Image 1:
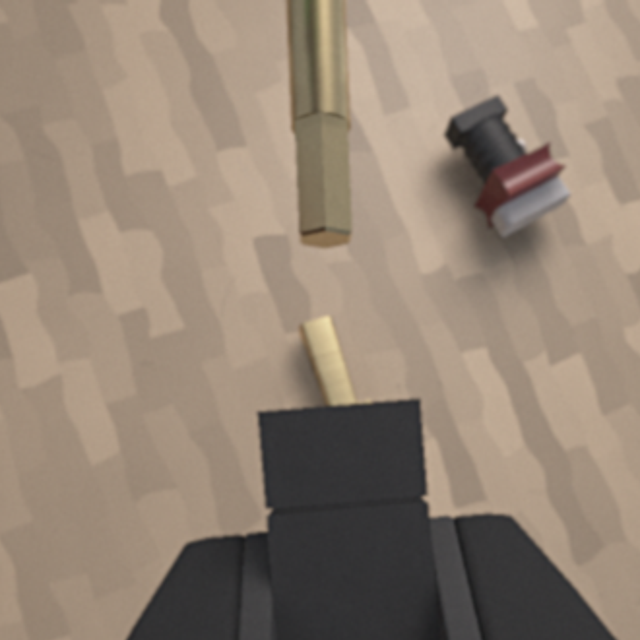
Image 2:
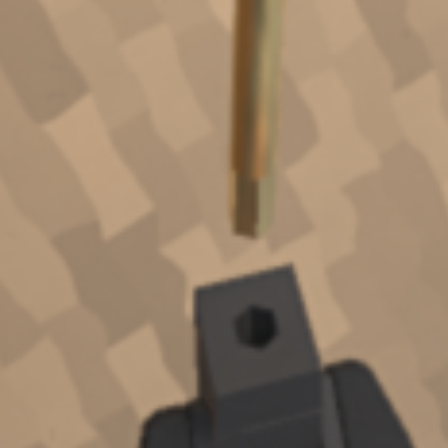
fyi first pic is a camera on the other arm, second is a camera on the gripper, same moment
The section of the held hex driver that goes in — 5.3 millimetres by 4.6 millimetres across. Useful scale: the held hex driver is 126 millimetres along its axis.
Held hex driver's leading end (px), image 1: (325, 240)
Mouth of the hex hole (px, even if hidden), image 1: (339, 410)
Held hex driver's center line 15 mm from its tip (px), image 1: (318, 71)
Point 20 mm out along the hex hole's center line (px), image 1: (319, 175)
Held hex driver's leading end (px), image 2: (250, 220)
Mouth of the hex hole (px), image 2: (256, 326)
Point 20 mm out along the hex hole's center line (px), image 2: (254, 211)
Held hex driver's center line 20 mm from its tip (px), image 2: (255, 92)
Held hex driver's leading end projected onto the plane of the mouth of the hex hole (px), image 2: (251, 307)
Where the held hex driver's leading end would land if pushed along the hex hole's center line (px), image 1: (339, 411)
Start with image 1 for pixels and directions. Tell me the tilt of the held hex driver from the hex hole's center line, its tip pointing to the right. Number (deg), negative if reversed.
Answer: -2.4
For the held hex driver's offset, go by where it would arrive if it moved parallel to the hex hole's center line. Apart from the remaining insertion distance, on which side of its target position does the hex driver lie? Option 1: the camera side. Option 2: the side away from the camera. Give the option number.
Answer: 2
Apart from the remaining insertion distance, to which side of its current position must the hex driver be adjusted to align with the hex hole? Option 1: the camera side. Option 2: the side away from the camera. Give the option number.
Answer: 1
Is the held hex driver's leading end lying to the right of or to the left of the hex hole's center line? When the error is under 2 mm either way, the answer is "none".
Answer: none
